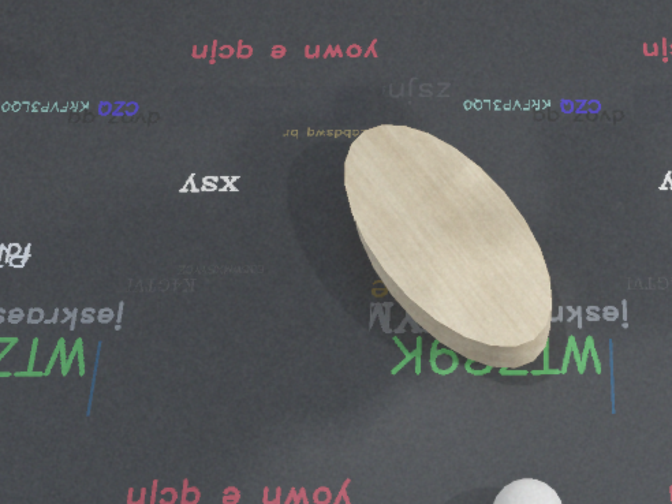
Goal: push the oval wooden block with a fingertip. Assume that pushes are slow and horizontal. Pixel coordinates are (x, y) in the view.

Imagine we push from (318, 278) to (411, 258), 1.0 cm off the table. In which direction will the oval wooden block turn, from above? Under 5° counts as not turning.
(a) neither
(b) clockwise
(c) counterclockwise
a
